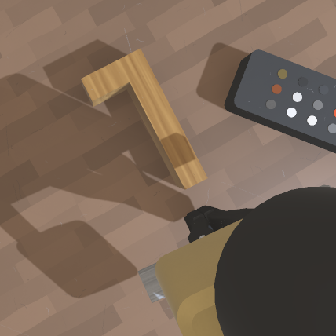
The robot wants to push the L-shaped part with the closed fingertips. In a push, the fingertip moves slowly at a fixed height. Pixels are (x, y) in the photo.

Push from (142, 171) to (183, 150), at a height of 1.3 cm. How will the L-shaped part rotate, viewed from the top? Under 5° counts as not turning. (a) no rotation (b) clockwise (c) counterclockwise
c
